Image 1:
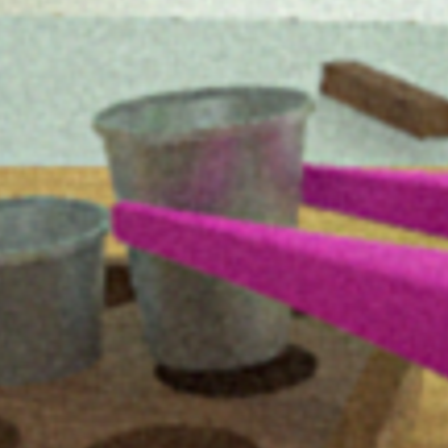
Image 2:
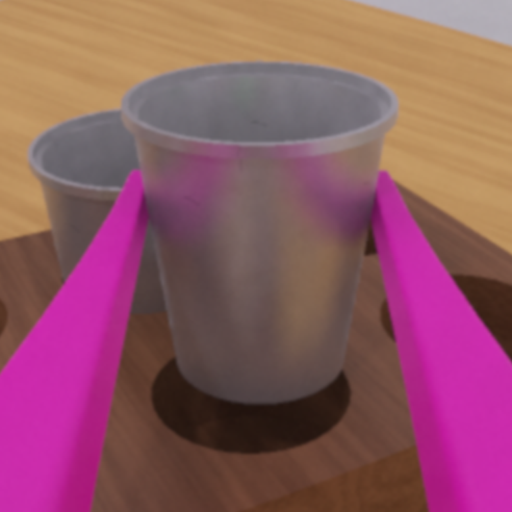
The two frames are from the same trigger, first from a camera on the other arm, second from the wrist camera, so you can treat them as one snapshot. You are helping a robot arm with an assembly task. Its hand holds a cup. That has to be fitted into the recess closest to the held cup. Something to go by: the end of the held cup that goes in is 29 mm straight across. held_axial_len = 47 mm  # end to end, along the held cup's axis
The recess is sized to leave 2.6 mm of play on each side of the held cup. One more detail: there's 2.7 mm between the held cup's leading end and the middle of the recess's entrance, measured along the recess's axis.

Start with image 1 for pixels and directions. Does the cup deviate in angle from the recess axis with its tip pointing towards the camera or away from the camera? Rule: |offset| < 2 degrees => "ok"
ok
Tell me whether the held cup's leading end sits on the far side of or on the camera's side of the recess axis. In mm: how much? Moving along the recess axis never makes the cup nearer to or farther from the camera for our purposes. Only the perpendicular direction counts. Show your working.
Image 1: tip at [218, 345], recess at [235, 366]
Image 2: tip at [260, 356], recess at [250, 390]
Let g be the gap along the axis, d the offset away from image 1's camera, and s the offset to the right in image 1
s ≈ -3.4 mm
In image 1 it looks 4.5 mm out along the axis: 0.94 g + 0.35 d = 4.5
In image 2 it looks 1.7 mm across the axis (right is positive): 0.73 d + 0.69 s = 1.7
Solving: g = 2.7 mm, d = 5.5 mm
Final answer: 5.5 mm to the far side
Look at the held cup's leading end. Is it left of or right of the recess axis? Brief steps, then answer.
Tip at [218, 345], recess at [235, 366]
Gap along the axis ≈ 2.7 mm
Pushed straight in, it lands at [218, 357]
Its miss has a component of 16.6 px left
Scale that way ≈ 4.81 px/mm
Offset = 16.6 / 4.81 = 3.5 mm
Final answer: left
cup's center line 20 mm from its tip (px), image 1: [211, 248]
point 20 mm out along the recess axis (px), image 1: [232, 270]
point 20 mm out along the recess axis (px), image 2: [250, 289]
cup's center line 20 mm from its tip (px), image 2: [260, 253]
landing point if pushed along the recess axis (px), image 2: [260, 368]
